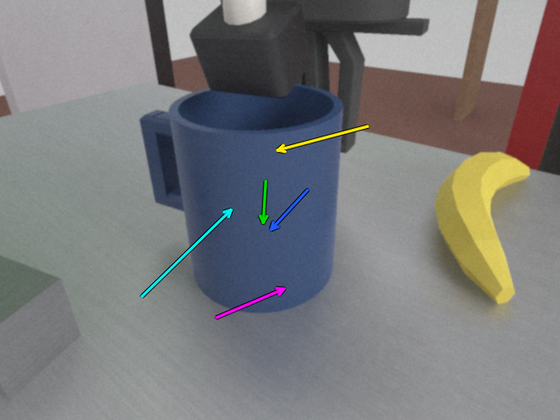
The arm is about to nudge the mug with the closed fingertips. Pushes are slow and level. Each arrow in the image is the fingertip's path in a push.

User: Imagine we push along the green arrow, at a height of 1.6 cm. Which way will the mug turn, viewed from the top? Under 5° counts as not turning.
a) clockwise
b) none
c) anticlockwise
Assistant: a
